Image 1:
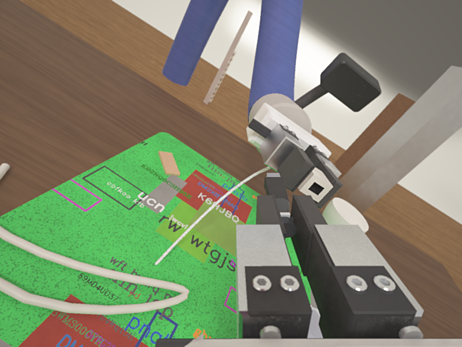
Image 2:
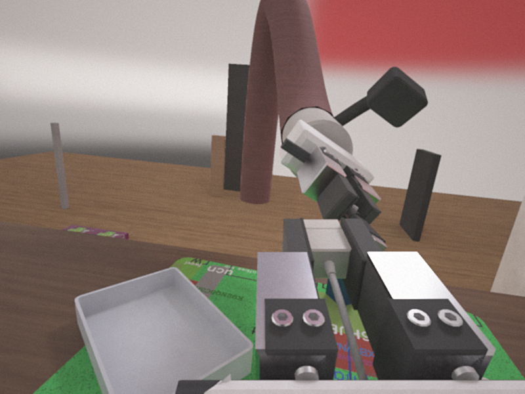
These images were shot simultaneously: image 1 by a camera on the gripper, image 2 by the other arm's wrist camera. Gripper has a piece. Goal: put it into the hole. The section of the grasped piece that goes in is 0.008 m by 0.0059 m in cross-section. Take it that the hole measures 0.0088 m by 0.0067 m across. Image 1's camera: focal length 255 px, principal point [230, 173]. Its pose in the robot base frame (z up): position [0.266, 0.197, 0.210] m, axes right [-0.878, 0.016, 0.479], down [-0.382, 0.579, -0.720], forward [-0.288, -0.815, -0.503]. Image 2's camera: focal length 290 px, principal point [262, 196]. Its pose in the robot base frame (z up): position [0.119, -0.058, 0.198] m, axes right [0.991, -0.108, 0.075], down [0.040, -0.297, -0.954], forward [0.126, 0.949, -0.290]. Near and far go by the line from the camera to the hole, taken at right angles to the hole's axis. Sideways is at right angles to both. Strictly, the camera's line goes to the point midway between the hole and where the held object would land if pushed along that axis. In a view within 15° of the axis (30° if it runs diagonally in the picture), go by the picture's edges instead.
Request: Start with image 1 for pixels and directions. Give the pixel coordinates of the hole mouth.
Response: [316, 188]
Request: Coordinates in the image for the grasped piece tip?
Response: [272, 176]
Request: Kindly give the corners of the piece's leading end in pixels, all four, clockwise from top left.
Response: [266, 172], [279, 172], [278, 180], [266, 180]
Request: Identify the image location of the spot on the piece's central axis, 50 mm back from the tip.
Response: [285, 229]
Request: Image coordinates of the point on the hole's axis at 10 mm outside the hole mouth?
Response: [320, 196]
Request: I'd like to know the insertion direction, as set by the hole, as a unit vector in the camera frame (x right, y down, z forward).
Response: [0.00, -0.44, 0.90]
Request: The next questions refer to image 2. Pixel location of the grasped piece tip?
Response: [377, 248]
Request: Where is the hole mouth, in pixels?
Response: [318, 233]
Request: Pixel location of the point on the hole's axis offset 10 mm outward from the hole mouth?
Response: [314, 222]
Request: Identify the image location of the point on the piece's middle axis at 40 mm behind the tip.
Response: [351, 214]
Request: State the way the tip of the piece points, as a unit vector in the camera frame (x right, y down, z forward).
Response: [0.03, 0.36, -0.93]
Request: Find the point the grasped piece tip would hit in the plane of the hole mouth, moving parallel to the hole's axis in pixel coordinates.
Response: [378, 248]
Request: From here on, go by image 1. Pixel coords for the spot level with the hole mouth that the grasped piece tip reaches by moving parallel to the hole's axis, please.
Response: [272, 176]
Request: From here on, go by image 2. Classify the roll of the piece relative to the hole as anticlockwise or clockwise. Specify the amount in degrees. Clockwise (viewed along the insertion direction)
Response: anticlockwise, 33°
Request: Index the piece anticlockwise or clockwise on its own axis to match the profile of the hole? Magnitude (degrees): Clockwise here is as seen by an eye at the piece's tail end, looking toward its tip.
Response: clockwise, 33°
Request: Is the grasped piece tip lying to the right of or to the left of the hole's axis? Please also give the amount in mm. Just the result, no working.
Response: right, 22.3 mm
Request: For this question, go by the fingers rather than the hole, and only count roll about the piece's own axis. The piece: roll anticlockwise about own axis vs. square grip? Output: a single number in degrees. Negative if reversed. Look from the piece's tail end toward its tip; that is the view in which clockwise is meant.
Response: 0
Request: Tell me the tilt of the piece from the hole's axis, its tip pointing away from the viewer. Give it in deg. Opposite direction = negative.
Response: -3
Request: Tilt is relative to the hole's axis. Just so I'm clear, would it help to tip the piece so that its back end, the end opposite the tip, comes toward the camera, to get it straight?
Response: Yes
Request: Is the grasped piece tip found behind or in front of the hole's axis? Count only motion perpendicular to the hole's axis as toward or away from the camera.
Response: behind
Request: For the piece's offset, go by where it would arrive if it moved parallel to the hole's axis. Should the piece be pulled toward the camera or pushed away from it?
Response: pulled
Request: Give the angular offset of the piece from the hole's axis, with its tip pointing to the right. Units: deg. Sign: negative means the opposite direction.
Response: +3
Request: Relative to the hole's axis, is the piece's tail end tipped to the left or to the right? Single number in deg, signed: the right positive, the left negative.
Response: -3
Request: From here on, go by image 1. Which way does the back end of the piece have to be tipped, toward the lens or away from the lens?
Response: Toward the lens
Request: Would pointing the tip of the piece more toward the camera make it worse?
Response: Yes
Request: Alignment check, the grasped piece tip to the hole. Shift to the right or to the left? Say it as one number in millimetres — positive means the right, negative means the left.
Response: +22.2
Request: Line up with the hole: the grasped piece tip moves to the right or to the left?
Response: right
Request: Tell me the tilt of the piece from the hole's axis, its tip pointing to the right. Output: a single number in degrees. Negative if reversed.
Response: +3
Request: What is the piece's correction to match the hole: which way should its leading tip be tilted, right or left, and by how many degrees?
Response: Left, 3 degrees
